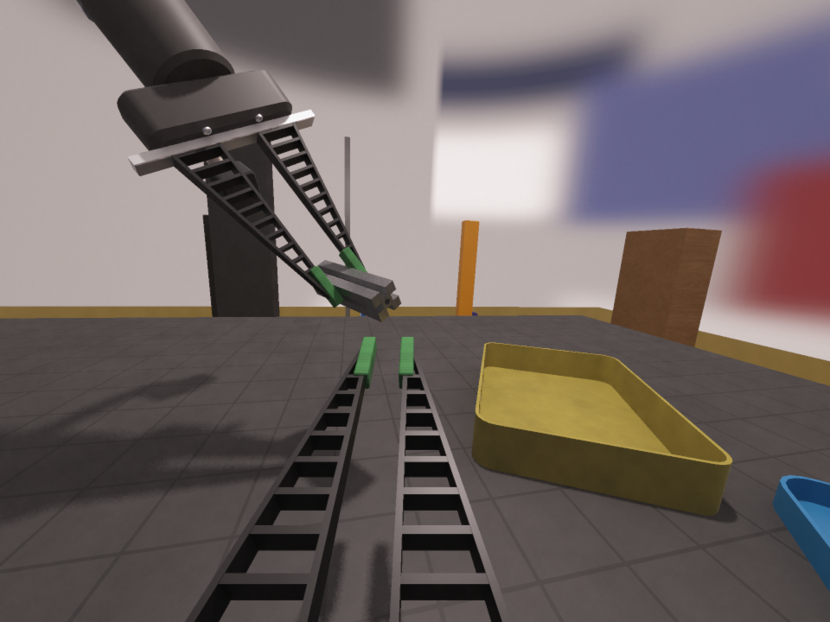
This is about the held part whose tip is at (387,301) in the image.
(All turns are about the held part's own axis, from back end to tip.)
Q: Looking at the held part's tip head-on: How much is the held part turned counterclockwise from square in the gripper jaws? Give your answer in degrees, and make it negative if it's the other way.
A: 5

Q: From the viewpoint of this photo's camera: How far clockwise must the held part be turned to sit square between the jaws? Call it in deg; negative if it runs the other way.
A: 5

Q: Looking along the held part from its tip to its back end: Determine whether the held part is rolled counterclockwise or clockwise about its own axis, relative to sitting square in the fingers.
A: counterclockwise

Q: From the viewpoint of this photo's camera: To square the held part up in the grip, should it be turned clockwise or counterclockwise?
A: clockwise
